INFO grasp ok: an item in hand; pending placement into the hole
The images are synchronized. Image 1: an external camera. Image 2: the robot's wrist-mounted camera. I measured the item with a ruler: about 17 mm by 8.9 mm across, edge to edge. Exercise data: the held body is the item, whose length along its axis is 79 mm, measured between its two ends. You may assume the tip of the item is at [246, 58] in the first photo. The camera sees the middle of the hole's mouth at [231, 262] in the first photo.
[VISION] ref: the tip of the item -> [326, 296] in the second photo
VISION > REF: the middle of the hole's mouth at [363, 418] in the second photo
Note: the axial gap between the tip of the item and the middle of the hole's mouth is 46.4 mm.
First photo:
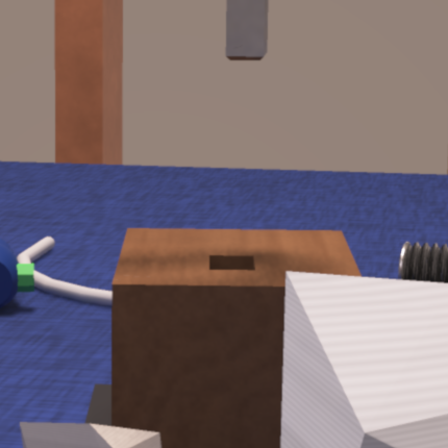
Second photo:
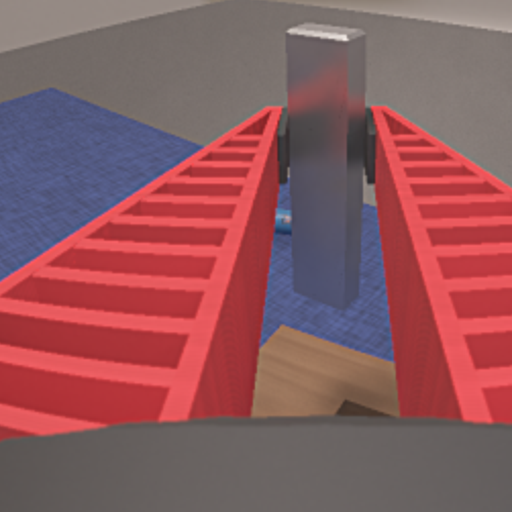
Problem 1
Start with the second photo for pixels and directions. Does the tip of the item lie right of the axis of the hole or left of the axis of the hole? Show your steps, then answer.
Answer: Bottom at [326, 296], hole at [363, 418]
Gap along the axis ≈ 46.4 mm
Pushed straight in, it lands at [325, 397]
Its miss has a component of 39.2 px left
Scale that way ≈ 3.01 px/mm
Offset = 39.2 / 3.01 = 13.0 mm
Answer: Left

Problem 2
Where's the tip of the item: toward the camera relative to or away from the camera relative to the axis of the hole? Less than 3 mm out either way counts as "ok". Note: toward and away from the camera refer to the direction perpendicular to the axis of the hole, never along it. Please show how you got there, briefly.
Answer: The second photo: bottom at [326, 296], hole at [363, 418]
The first photo: bottom at [246, 58], hole at [231, 262]
Let g be the gap along the axis, d the offset away from the second photo's camera, and s the offset to the right in the second photo
s ≈ -13.0 mm
In the second photo it looks 35.5 mm out along the axis: 0.62 g + 0.78 d + 0.04 s = 35.5
In the first photo it looks 48.5 mm out along the axis: 0.98 g + 0.08 d - 0.16 s = 48.5
Solving: g = 46.6 mm, d = 9.1 mm
Answer: Away

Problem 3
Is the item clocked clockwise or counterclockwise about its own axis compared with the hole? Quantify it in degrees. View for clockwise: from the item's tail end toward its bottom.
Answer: 4° clockwise

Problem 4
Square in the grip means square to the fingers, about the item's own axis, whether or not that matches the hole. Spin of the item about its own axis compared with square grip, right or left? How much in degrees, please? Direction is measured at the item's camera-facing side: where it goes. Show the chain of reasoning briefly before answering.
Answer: Across its bottom, its midline runs from [304, 287] to [348, 304]
Square in the fingers, that would run from [300, 295] to [351, 296]
So it's rolled about 32° left
Answer: 32° left

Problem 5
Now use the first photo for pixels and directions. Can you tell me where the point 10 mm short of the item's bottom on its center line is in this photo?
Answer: [247, 15]

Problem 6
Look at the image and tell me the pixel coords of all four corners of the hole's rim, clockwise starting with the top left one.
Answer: [209, 255], [253, 255], [255, 270], [209, 269]

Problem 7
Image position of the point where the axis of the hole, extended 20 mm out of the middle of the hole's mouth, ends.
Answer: [233, 177]

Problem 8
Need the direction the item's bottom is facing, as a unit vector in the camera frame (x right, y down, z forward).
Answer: [-0.01, 0.98, 0.21]

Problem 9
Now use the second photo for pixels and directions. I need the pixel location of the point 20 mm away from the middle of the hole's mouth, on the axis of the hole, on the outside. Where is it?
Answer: [366, 379]

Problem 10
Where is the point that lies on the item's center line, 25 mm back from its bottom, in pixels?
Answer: [326, 225]

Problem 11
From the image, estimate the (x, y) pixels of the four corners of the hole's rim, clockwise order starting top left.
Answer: [345, 399], [396, 416], [383, 439], [330, 420]

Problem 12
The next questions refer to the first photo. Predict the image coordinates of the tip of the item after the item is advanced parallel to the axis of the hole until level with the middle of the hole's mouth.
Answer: [243, 251]

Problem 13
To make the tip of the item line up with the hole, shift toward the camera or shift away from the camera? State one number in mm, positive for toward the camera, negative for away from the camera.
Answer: 15.7

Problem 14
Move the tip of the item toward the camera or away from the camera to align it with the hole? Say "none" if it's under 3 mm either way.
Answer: Toward
